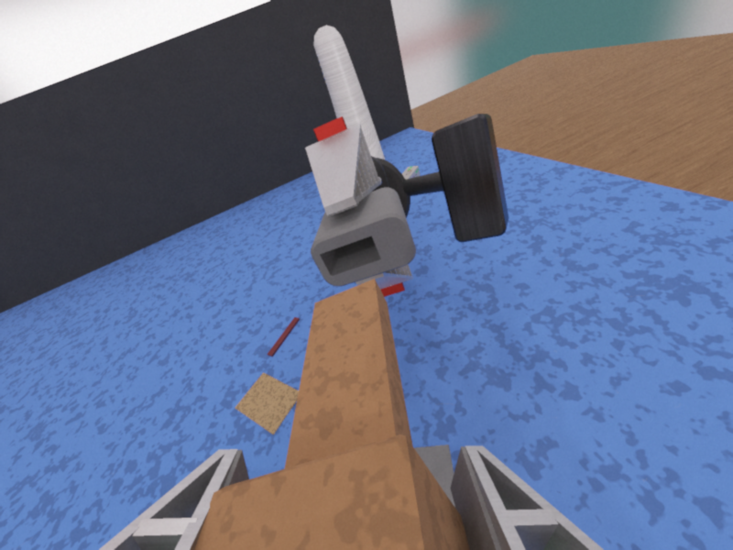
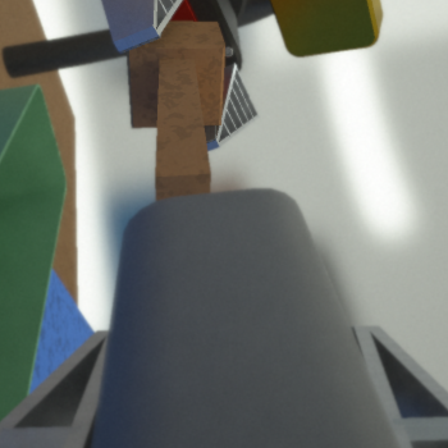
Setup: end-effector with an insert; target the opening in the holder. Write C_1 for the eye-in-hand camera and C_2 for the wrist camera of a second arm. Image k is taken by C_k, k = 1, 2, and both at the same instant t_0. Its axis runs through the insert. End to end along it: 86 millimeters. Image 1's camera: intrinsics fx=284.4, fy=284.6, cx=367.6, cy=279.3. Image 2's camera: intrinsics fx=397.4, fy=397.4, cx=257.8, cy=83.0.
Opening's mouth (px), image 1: (350, 256)
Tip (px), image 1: (351, 302)
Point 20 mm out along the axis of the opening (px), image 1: (347, 282)
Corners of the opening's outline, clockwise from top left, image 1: (319, 254), (371, 235), (381, 259), (331, 276)
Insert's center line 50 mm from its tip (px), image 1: (351, 445)
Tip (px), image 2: (183, 217)
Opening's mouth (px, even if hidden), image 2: (221, 319)
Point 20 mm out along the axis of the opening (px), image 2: (210, 228)
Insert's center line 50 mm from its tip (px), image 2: (177, 102)
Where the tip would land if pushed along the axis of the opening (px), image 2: (187, 328)
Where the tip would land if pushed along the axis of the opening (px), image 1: (354, 268)

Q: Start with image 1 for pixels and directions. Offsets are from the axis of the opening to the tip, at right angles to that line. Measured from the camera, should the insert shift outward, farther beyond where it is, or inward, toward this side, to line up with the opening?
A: Inward

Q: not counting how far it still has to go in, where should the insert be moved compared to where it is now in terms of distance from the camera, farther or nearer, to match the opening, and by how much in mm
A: nearer, 5.2 mm

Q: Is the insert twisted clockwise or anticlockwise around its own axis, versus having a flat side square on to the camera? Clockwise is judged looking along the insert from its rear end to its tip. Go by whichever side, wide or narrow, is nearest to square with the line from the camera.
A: Anticlockwise

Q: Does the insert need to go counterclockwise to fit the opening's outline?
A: No

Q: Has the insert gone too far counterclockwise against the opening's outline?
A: Yes

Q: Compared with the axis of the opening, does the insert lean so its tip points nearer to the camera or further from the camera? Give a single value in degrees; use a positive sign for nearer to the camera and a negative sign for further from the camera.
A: -1

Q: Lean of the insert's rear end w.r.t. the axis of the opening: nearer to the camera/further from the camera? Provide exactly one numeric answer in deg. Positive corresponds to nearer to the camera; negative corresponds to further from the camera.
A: 1

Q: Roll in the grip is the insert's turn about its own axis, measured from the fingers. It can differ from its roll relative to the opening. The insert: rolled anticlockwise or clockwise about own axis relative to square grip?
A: Anticlockwise

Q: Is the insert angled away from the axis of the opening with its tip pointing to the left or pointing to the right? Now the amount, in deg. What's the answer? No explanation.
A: Left, 3°

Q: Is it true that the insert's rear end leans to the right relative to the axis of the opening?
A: Yes

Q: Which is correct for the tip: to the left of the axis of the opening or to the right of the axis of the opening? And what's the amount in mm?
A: Right, 1.9 mm
